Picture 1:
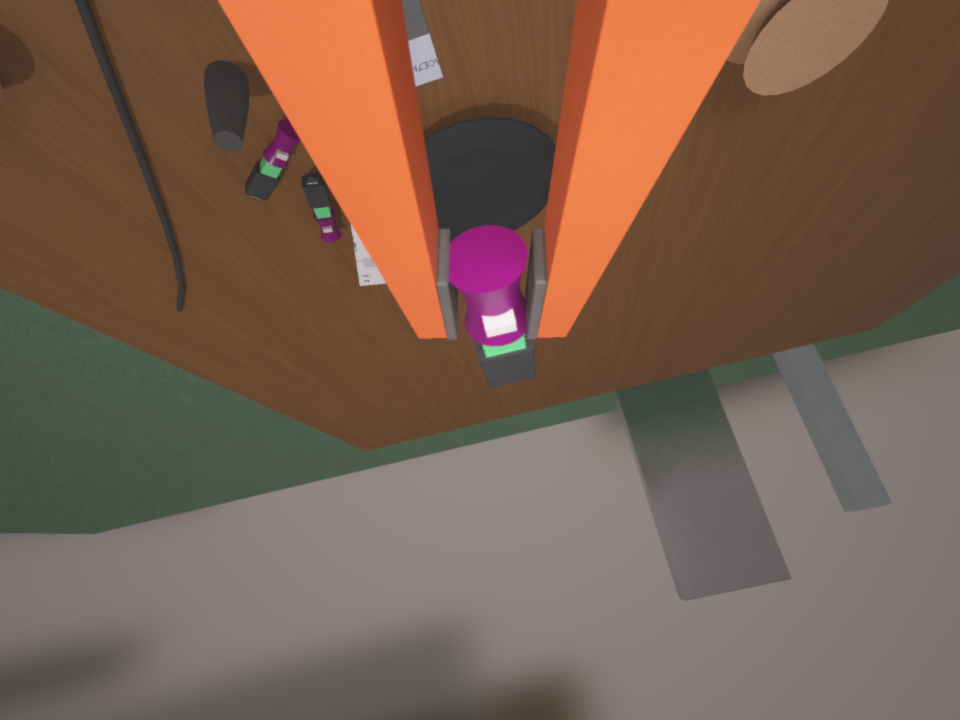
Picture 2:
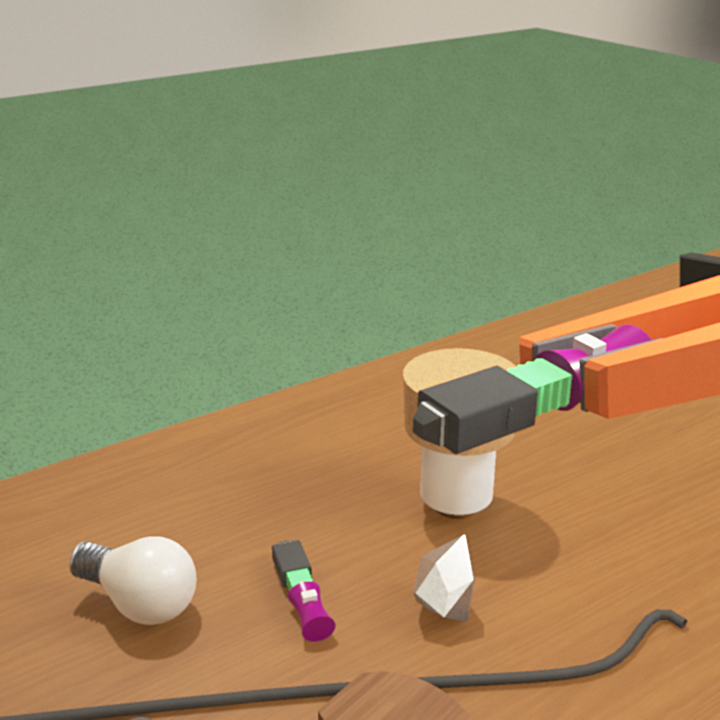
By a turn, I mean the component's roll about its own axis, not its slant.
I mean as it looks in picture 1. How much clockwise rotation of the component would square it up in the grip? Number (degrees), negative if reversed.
12
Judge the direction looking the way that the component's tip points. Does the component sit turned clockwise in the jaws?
no
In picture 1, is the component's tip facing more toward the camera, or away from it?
away
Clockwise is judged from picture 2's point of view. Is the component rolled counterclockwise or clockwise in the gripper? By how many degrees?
clockwise, 12°
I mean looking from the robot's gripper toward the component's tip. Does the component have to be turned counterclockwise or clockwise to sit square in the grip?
clockwise
